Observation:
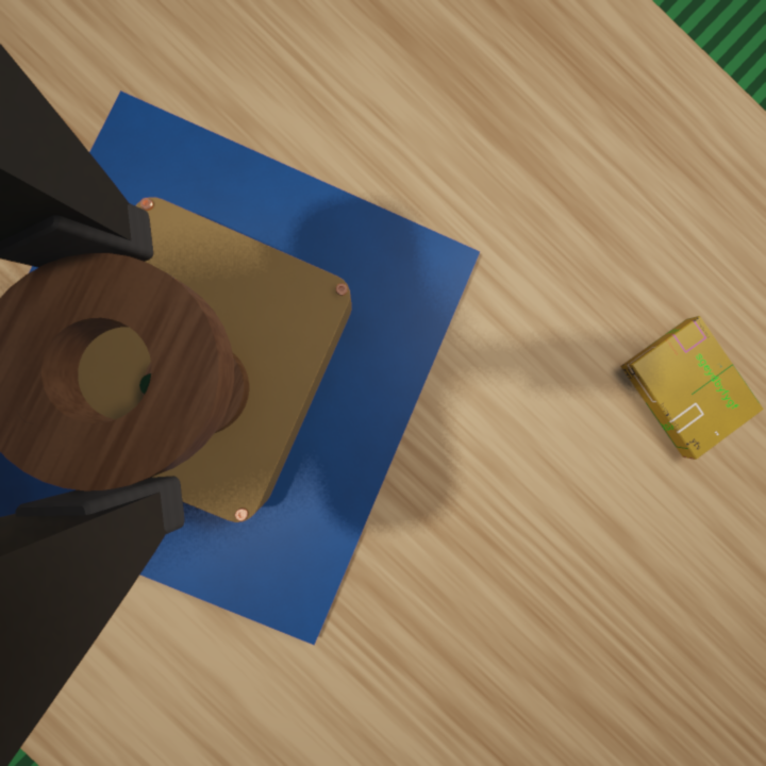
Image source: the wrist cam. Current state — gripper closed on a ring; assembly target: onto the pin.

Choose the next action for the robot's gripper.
Move the ring 27 mm away from the camera. Then slide it straight on.
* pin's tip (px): (151, 385)
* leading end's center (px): (126, 373)
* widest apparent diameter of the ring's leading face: 220 px
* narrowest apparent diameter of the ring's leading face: 209 px
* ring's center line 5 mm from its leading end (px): (110, 371)
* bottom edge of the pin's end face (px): (150, 396)
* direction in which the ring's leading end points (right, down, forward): [-0.05, 0.04, 1.00]
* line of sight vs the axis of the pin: 30°
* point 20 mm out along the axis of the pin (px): (113, 382)
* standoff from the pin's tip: 56 mm
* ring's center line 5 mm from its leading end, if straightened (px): (110, 371)
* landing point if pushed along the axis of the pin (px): (228, 384)
